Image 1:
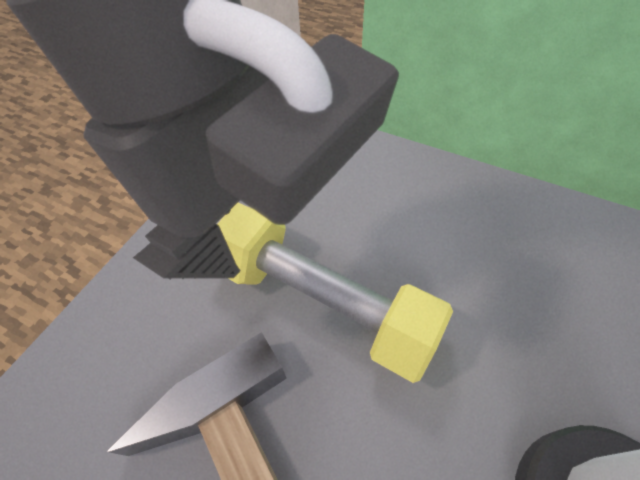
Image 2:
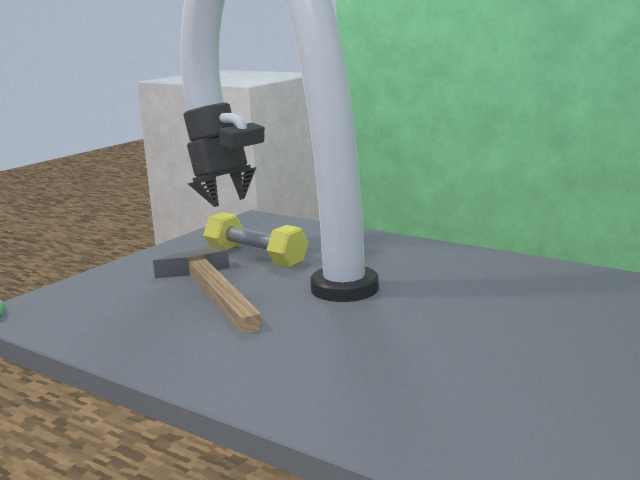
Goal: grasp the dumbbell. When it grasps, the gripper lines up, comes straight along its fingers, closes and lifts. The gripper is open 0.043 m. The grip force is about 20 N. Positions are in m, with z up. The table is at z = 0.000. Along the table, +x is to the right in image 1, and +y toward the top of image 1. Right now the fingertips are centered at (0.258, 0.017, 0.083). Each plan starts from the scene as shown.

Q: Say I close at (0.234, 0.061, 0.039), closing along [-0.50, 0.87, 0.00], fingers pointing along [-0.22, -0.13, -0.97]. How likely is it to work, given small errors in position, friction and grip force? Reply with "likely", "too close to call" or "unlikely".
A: unlikely

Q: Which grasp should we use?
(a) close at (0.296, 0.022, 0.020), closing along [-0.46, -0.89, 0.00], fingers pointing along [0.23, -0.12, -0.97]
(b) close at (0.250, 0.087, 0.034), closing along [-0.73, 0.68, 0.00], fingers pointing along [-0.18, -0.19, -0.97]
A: (a)

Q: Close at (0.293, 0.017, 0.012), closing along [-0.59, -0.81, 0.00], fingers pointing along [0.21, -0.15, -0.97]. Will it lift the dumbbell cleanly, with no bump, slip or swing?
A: Yes

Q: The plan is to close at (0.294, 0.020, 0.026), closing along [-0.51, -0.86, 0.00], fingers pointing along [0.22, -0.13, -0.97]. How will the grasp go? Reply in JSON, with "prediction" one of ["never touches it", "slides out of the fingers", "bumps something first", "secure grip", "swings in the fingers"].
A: {"prediction": "secure grip"}

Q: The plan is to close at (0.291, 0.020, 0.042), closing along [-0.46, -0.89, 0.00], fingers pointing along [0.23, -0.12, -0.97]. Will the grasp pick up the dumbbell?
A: No.

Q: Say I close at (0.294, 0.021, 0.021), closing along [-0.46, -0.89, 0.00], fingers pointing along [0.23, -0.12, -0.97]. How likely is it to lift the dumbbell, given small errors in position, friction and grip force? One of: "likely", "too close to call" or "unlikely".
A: likely

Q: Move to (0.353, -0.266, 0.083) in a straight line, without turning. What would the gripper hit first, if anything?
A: Nothing

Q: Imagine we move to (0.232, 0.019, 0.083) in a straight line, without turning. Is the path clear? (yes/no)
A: yes
